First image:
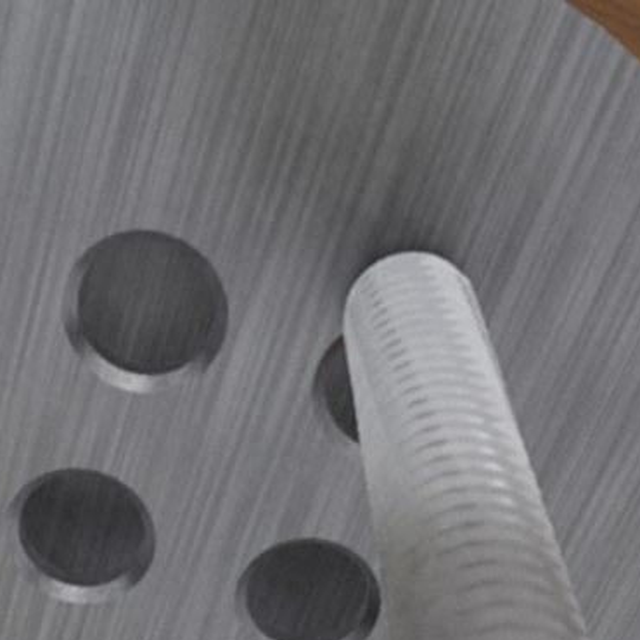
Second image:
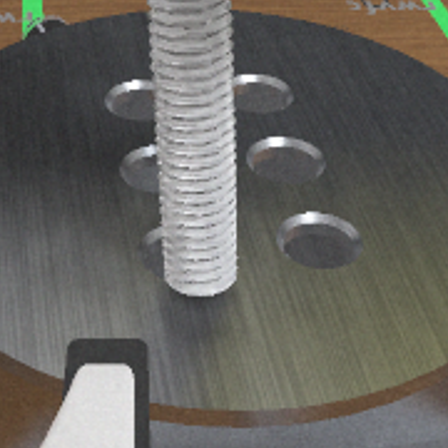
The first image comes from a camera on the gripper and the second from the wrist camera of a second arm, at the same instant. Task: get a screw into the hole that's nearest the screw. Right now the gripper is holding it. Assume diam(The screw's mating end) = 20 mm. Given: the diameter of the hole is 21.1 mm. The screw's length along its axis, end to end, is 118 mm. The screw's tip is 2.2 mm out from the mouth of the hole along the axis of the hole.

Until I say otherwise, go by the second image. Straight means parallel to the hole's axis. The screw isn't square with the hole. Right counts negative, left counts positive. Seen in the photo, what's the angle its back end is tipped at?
5°
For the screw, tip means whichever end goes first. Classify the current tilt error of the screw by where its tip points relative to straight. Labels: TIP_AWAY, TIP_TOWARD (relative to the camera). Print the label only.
TIP_TOWARD
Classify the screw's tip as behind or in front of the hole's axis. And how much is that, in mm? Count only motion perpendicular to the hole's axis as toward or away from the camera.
In front, 12.3 mm
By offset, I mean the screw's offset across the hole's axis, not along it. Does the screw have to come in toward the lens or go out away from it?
out
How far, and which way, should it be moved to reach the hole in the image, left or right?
5.4 mm left
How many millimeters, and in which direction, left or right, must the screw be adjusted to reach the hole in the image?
5.4 mm, left
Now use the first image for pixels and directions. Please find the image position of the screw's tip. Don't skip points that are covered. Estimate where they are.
(409, 313)
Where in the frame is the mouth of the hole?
(392, 393)
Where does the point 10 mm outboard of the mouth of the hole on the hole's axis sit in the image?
(398, 417)
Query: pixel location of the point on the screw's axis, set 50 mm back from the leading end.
(452, 496)
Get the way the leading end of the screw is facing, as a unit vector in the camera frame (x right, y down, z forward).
[-0.02, -0.62, 0.78]
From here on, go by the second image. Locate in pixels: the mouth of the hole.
(182, 251)
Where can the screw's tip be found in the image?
(201, 276)
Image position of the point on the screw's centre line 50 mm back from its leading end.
(194, 109)
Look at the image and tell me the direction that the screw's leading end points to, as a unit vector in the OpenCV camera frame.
[0.07, 0.82, 0.56]
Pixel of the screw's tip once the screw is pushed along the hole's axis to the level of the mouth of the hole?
(200, 282)
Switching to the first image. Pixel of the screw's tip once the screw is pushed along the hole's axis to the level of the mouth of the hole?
(407, 308)
